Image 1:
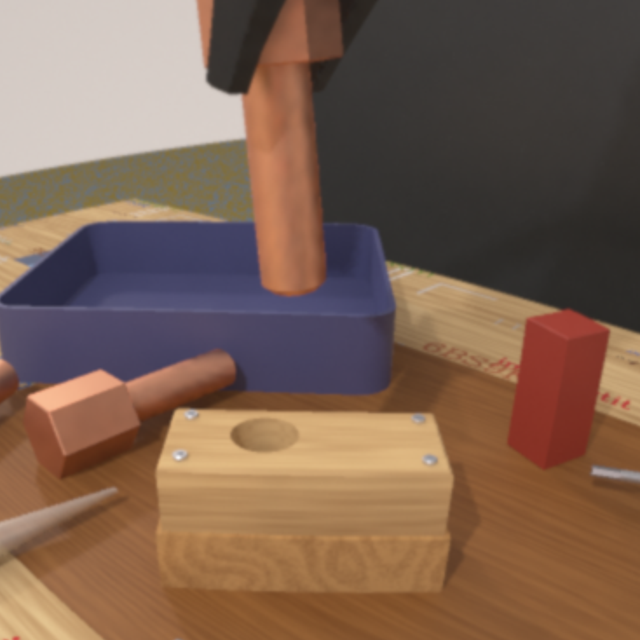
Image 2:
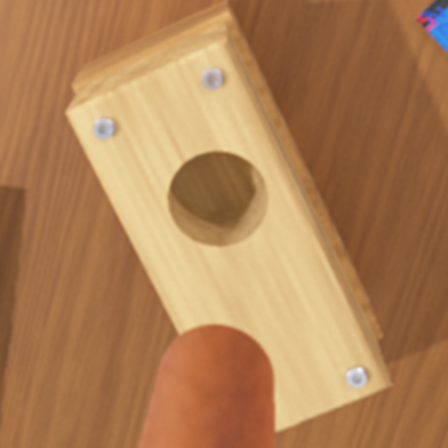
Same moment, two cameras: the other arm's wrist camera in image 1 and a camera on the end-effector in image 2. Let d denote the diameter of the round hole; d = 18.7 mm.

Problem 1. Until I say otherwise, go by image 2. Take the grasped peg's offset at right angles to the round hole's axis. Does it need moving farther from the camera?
No.

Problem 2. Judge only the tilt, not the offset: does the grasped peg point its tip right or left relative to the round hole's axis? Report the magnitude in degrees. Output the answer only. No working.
4° right

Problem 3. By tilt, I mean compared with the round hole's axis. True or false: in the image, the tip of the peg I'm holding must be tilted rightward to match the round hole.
False

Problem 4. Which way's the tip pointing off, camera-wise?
Away from the camera.
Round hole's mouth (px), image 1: (264, 434)
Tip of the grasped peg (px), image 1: (294, 286)
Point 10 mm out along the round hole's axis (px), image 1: (264, 401)
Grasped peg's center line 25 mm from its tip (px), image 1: (285, 185)
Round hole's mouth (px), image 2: (217, 199)
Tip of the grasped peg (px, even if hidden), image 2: (217, 372)
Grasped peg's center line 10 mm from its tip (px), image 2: (212, 411)
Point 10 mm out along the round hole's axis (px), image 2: (218, 220)
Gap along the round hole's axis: 43.3 mm
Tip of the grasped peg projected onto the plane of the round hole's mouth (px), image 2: (215, 242)
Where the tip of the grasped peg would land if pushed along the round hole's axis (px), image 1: (292, 442)
